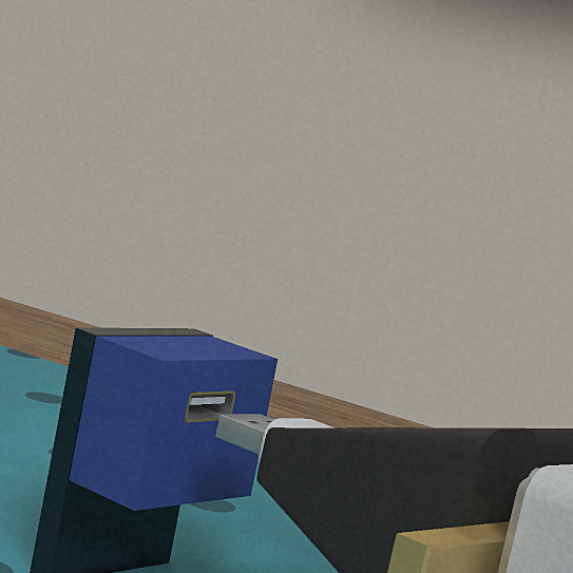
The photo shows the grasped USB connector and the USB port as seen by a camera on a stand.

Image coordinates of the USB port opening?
(210, 406)
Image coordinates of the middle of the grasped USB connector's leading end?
(237, 425)
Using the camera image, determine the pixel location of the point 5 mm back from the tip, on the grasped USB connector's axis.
(257, 433)
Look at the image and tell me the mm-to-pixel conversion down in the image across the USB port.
5.2
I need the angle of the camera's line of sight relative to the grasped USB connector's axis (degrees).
51.5
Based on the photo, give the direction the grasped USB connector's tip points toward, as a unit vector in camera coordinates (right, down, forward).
[-0.76, -0.20, 0.62]
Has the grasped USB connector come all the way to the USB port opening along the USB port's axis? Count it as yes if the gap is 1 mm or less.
no
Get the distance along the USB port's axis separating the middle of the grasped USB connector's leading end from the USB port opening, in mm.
11
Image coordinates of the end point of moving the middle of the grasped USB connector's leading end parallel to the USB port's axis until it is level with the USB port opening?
(197, 409)
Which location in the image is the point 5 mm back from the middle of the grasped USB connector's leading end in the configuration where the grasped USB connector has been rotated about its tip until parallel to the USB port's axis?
(257, 433)
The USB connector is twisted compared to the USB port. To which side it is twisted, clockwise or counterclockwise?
Clockwise
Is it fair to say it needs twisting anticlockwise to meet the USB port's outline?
Yes
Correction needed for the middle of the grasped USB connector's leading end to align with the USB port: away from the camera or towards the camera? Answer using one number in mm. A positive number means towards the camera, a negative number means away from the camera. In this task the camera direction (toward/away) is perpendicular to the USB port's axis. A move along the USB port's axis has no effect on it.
-3
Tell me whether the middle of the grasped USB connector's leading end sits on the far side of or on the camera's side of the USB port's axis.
camera's side
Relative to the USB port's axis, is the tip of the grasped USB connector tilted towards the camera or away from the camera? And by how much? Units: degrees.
0.0°
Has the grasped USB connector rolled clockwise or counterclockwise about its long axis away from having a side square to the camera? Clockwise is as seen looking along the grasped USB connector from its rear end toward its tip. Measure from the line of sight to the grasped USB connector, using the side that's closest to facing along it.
counterclockwise
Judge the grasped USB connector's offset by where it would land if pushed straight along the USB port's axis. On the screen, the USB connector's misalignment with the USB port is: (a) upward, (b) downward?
(b) downward
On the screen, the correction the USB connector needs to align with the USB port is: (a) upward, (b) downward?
(a) upward
